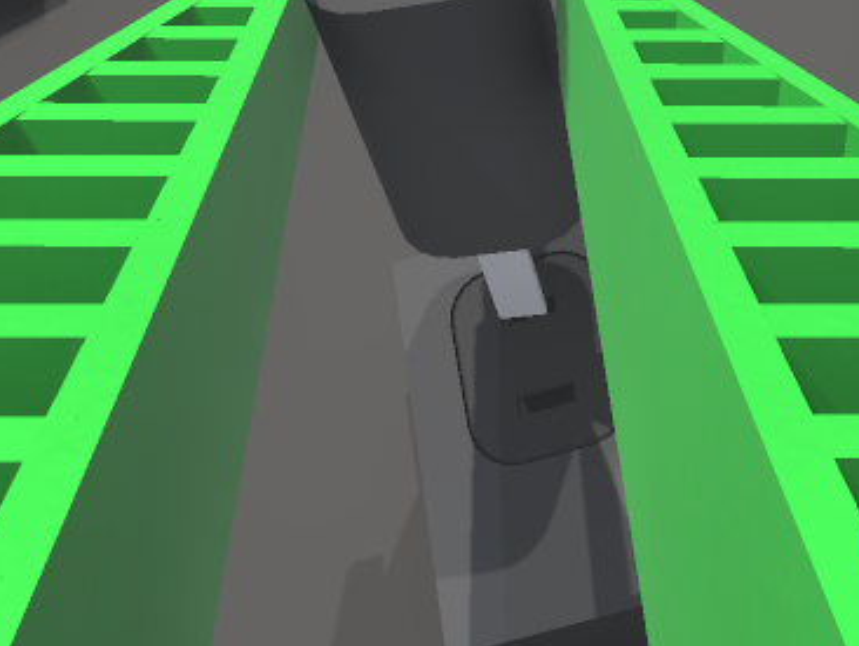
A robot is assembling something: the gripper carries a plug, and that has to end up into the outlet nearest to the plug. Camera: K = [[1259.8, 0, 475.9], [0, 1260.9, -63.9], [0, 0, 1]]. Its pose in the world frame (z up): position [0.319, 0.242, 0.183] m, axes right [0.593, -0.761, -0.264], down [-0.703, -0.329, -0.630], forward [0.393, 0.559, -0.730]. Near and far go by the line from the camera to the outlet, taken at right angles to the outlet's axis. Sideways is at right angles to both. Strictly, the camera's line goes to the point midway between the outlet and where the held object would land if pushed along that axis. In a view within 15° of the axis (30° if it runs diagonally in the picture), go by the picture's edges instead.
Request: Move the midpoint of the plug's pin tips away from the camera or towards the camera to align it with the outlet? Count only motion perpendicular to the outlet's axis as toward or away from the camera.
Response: towards

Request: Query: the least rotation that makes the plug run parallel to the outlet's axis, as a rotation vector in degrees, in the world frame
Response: [4, -9, 0]

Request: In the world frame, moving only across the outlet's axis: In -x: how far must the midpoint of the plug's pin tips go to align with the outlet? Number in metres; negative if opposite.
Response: 0.007

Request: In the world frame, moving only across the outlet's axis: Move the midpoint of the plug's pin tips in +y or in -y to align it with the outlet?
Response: -y

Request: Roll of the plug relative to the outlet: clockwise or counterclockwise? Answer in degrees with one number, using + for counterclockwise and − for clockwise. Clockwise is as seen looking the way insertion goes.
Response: -8.9

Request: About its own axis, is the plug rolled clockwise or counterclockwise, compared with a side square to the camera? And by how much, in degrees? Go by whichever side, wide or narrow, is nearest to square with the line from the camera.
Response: 14.8° clockwise

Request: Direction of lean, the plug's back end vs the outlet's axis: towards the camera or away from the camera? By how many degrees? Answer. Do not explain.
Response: 7.5° away

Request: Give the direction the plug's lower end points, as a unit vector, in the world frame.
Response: [-0.16, -0.07, -0.98]

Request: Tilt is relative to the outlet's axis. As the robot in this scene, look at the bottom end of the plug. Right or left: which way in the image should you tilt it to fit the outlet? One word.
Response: right

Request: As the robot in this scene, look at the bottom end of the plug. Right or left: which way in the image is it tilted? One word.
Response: left
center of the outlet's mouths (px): [537, 352]
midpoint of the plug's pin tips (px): [523, 273]
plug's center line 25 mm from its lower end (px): [484, 155]
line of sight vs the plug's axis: 36.9°
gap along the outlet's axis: 0.004 m
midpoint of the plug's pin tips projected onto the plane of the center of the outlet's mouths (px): [529, 284]
